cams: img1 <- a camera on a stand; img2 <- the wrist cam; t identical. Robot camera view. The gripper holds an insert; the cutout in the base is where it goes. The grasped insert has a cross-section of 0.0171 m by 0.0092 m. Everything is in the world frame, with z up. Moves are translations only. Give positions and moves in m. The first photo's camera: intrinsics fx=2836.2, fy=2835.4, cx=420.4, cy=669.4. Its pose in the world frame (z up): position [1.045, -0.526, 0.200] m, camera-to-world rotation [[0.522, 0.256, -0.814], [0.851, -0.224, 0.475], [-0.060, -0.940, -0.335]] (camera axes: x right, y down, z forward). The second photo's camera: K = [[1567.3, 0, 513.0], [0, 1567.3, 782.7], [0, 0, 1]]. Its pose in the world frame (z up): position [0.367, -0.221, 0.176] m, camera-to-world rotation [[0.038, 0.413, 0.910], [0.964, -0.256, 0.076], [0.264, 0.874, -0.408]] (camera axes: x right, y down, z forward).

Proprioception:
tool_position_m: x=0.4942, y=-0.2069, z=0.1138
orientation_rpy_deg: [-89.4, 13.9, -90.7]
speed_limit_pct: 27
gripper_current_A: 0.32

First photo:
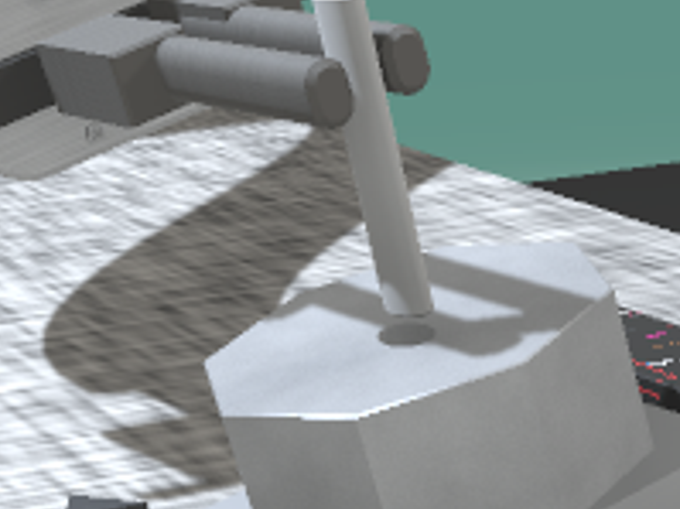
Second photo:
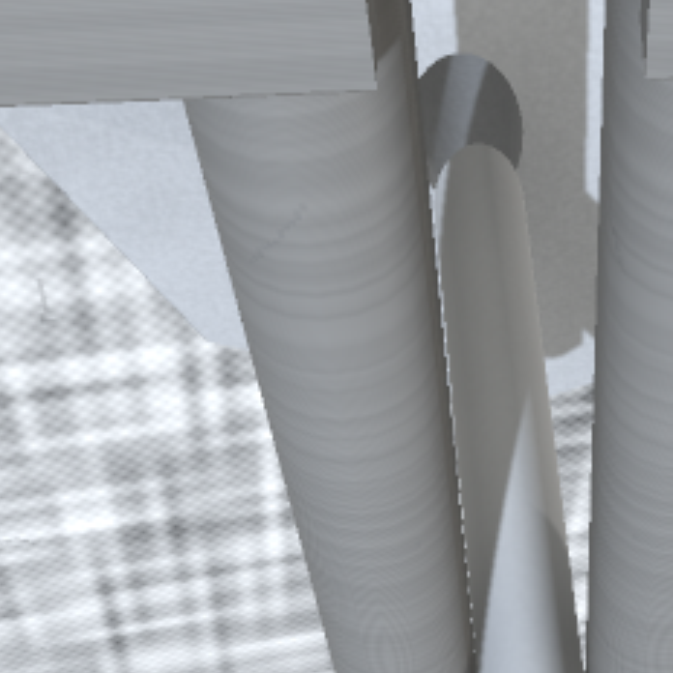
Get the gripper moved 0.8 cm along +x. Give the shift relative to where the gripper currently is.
x=0.0080, y=0.0000, z=0.0000
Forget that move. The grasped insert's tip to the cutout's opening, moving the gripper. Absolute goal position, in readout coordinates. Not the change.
x=0.4909, y=-0.2064, z=0.1075
